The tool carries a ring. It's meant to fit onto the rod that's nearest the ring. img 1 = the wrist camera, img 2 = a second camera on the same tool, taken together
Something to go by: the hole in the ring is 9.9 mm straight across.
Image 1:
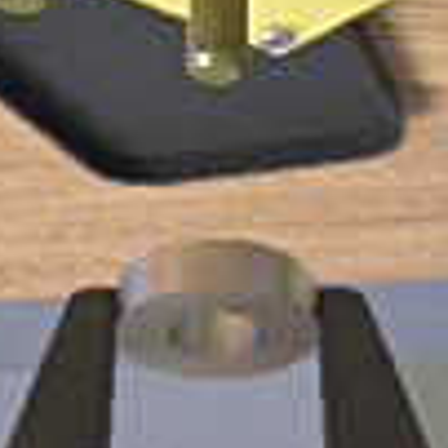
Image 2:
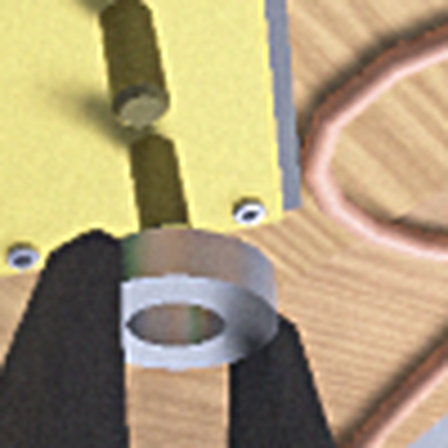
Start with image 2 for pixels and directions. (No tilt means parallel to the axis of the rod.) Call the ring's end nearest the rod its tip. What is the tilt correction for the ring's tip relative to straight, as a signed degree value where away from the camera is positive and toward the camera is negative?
+8°

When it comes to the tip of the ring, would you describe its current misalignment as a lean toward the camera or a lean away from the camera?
Toward

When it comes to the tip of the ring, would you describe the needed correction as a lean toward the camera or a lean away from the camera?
Away

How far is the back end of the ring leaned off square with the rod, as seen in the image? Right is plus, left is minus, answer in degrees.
-10°

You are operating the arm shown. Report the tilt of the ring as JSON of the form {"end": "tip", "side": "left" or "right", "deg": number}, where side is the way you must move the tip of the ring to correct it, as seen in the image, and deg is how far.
{"end": "tip", "side": "left", "deg": 10}
